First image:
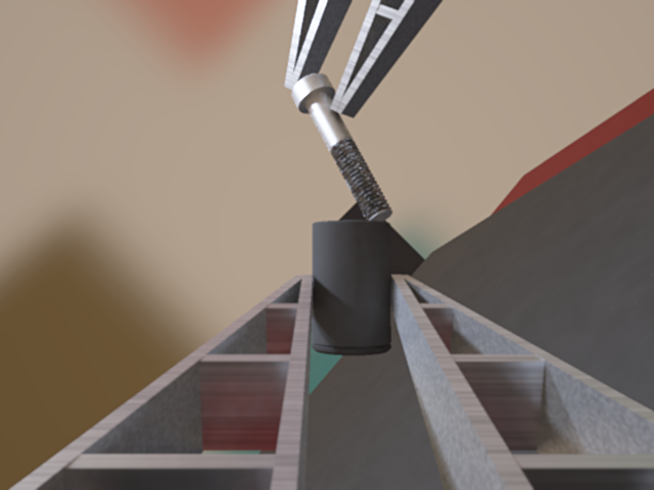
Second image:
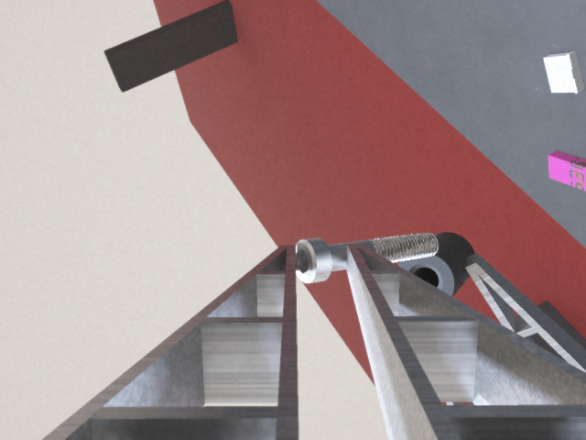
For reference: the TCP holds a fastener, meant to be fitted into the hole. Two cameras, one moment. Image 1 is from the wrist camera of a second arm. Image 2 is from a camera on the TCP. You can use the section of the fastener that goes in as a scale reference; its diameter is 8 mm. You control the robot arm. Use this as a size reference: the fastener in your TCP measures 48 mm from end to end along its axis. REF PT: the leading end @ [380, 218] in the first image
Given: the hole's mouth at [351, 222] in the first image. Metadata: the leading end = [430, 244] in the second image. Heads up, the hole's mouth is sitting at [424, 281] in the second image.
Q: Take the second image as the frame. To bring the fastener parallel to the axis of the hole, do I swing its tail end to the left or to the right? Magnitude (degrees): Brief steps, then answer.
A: Leading end at [430, 244]
30 mm back along its center line: [355, 254]
If it were straight, that would be at [400, 267]
The difference has a component of 51.1 px to the left
At about 3.34 px/mm, that's 51.1 / 3.34 = 15.3 mm
Its tail end leans asin(15.3 / 30) = 31° that way, so its leading end points to the right
So: 31° right
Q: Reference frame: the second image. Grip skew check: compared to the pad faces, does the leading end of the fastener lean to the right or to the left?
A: Right
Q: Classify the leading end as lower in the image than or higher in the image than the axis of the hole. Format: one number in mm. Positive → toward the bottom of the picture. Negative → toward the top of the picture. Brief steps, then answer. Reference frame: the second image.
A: Leading end at [430, 244], hole at [424, 281]
Gap along the axis ≈ 2.0 mm
Pushed straight in, it lands at [432, 243]
Its miss has a component of 39.1 px toward the top of the picture
Scale that way ≈ 2.92 px/mm
Offset = 39.1 / 2.92 = 13.4 mm
So: -13.4
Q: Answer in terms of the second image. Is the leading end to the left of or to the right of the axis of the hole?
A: Right
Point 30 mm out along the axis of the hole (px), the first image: [350, 109]
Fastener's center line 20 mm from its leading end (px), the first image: [349, 160]
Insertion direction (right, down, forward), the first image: [0.00, 1.00, -0.04]
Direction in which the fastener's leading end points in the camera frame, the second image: [0.87, -0.07, 0.49]
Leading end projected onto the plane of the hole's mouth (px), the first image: [380, 225]
